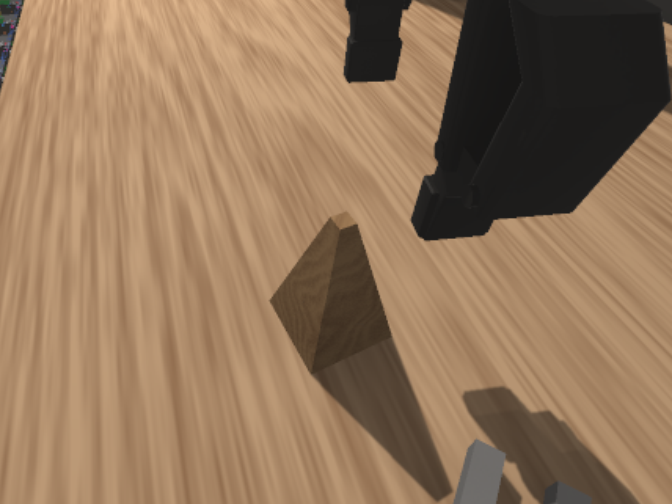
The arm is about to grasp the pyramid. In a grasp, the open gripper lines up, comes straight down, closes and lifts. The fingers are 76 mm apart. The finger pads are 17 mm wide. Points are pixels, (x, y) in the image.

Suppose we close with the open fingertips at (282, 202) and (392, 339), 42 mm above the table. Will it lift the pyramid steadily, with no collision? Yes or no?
Yes
